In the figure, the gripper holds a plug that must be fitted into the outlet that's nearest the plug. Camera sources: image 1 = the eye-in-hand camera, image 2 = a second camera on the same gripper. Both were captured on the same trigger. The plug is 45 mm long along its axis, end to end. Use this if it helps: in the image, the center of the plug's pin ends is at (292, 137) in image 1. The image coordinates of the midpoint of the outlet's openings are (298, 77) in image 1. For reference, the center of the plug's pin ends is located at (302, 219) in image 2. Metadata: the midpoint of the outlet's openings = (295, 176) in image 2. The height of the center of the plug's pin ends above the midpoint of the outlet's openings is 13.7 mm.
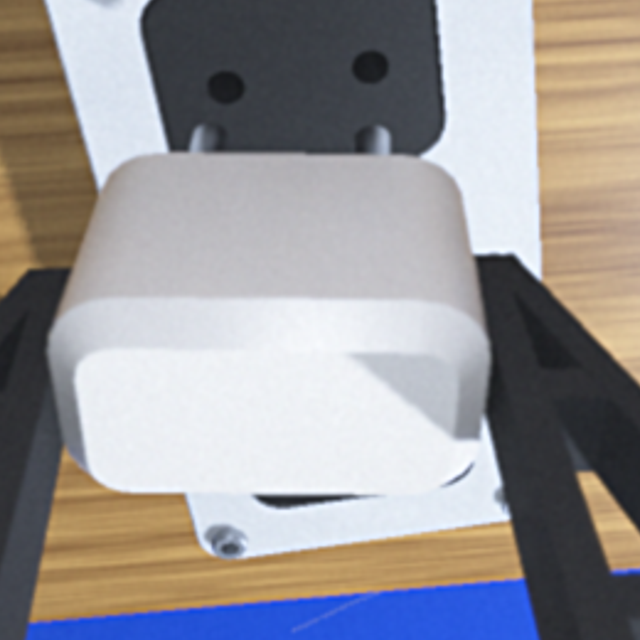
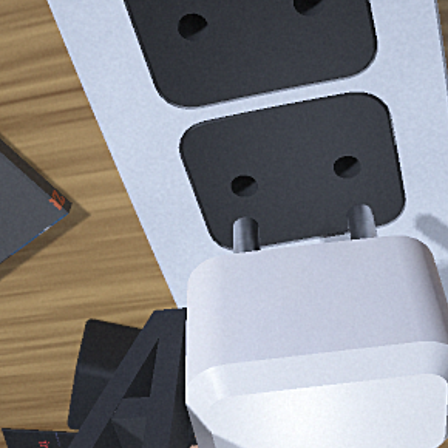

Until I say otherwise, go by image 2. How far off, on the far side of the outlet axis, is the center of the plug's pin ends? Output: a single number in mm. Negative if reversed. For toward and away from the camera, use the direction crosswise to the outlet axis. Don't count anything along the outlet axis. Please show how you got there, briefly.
Image 2: tip at (302, 219), outlet at (295, 176)
Image 1: tip at (292, 137), outlet at (298, 77)
Let g be the gap along the axis, d the offset away from image 2's camera, and s the offset to the right in image 2
s ≈ 1.1 mm
In image 2 it looks 7.1 mm out along the axis: 0.57 g + 0.82 d - 0.01 s = 7.1
In image 1 it looks 7.1 mm out along the axis: 0.47 g - 0.88 d - 0.11 s = 7.1
Solving: g = 13.7 mm, d = -0.9 mm
Answer: -0.9
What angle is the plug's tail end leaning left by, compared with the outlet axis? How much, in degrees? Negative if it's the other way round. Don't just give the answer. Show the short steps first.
Tip at (302, 219)
30 mm back along its center line: (319, 346)
If it were straight, that would be at (304, 350)
The difference has a component of 15.0 px right
At about 7.1 px/mm, that's 15.0 / 7.1 = 2.1 mm
Its tail end leans asin(2.1 / 30) = 4° that way, so its tip points left
Answer: -4
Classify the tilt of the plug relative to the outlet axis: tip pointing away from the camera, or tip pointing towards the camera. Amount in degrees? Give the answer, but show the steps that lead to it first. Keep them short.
If it were straight, the plug would be seen about 38° from end-on
It's seen about 37° from end-on
Its tail end leans 38 - 37 = 1° towards the camera, so its tip points away from the camera
Answer: 1° away
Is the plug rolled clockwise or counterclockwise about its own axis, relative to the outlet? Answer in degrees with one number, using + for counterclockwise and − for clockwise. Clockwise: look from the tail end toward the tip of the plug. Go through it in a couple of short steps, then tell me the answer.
Across its tip, its midline runs from (233, 227) to (371, 211)
Matched to the outlet, that would run from (235, 234) to (370, 204)
So it's rolled about 8° clockwise
Answer: -8
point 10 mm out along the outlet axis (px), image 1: (300, 115)
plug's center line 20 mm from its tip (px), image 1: (283, 241)
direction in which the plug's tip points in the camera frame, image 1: [0.00, -0.50, 0.87]
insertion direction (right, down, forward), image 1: [-0.07, -0.48, 0.87]
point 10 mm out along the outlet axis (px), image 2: (295, 210)
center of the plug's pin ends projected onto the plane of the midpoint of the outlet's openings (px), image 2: (301, 172)
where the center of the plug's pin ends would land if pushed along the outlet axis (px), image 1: (289, 83)
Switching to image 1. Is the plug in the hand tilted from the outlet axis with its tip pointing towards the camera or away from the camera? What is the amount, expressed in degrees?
1° towards
